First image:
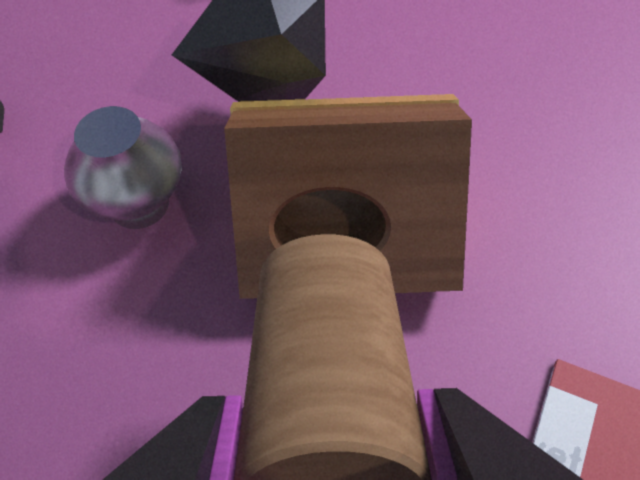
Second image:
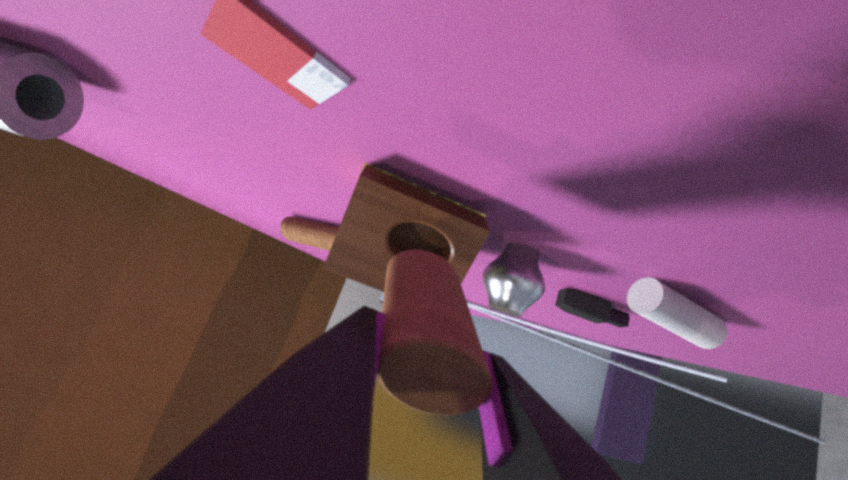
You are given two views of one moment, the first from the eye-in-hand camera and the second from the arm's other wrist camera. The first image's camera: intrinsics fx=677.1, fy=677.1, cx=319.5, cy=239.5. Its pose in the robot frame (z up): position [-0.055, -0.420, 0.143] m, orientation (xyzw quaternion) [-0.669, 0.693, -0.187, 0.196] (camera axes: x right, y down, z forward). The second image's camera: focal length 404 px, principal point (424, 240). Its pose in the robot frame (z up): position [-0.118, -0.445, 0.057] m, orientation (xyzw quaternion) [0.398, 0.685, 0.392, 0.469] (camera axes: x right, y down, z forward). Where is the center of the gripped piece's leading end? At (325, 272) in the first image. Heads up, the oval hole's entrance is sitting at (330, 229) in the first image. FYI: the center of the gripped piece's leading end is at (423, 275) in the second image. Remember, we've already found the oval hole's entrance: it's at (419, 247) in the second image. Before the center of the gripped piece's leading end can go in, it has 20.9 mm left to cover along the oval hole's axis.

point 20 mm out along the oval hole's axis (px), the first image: (332, 270)
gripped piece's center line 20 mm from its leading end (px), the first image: (327, 338)
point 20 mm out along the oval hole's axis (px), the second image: (419, 272)
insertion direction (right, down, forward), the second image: [0.00, -0.39, 0.92]
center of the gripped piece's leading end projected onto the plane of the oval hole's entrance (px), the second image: (423, 248)
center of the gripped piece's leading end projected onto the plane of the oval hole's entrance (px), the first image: (323, 229)
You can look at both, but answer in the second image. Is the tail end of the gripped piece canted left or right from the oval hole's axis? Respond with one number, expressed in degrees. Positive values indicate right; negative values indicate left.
2
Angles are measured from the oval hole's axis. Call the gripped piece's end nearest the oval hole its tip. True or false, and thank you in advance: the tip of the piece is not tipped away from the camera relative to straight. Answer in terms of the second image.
False
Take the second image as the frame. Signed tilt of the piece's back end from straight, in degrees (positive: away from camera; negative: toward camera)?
-5°
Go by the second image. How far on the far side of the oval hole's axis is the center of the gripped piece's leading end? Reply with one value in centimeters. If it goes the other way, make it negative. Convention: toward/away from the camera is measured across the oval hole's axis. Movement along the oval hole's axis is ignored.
0.06
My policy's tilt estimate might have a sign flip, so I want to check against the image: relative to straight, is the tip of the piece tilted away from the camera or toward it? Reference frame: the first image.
The tip is tilted toward the camera.
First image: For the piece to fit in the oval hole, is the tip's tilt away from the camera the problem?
No
